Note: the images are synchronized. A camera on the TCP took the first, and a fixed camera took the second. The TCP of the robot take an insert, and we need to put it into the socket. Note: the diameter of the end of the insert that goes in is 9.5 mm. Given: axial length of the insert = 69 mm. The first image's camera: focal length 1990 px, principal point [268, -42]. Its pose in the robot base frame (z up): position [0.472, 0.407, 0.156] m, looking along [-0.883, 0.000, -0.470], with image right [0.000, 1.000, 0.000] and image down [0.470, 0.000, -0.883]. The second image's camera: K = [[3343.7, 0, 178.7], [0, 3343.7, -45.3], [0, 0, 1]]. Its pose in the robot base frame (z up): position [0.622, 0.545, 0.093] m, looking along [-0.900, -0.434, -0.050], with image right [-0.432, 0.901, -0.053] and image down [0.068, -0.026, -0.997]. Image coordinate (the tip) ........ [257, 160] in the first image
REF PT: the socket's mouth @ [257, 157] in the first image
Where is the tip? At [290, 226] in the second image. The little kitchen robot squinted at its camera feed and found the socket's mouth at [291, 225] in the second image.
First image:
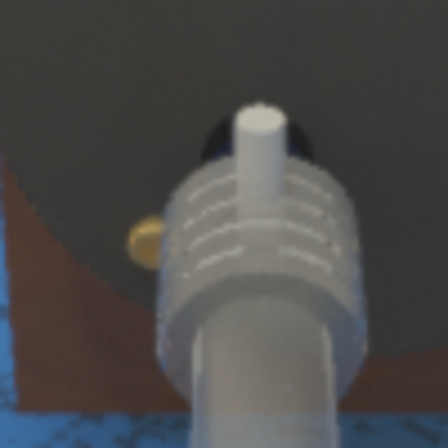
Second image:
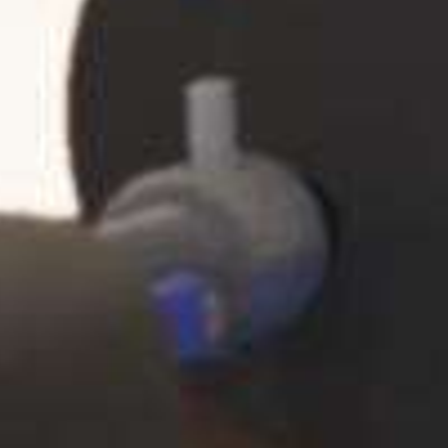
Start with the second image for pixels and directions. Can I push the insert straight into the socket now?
Yes. It's lined up and straight, so push it straight in.
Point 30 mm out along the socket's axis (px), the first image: [255, 357]
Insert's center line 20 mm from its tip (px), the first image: [260, 285]
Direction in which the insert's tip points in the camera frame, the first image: [-0.02, -0.46, 0.89]
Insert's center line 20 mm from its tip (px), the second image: [210, 254]
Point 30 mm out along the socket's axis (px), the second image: [164, 270]
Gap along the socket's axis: 0.04 cm
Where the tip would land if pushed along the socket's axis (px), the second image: [292, 226]
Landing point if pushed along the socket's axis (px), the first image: [257, 157]

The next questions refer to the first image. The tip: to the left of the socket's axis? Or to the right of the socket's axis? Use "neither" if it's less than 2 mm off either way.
neither
